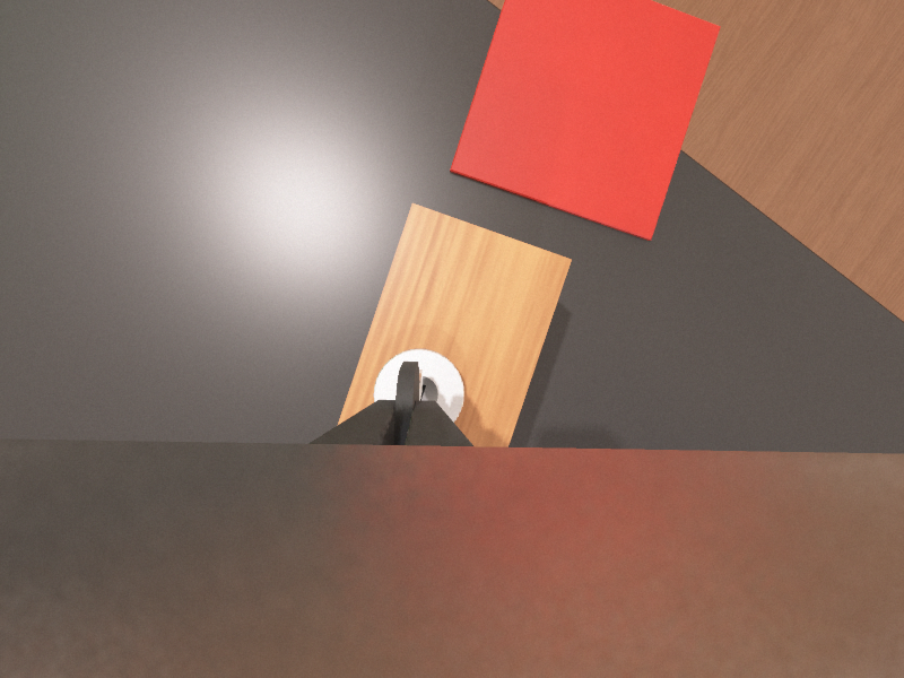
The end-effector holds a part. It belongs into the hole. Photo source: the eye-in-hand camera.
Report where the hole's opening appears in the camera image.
[419, 394]
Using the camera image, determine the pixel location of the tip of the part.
[419, 377]
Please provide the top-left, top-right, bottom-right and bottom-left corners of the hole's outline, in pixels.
[419, 383], [426, 385], [419, 405], [412, 403]
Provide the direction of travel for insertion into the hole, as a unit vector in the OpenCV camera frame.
[-0.05, -0.02, 1.00]
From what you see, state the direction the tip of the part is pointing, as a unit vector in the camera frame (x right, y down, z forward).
[-0.02, -0.13, 0.99]
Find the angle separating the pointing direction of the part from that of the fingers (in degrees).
0 deg
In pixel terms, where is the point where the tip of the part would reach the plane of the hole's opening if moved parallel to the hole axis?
[419, 375]
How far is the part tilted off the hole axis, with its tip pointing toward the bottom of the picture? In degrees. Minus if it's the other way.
-6
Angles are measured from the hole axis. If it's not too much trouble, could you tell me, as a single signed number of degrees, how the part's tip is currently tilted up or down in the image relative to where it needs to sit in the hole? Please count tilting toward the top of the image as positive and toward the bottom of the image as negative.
+6°
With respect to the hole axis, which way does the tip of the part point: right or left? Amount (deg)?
Right, 2 deg
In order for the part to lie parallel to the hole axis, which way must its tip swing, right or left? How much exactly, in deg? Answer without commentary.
Left, 2 deg
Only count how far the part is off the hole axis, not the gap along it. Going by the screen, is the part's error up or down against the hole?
The error is up on the screen.
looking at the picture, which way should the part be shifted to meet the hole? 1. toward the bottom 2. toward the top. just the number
1
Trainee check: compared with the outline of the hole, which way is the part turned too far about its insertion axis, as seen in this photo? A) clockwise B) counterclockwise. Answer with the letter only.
B
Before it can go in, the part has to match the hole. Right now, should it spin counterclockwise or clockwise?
clockwise
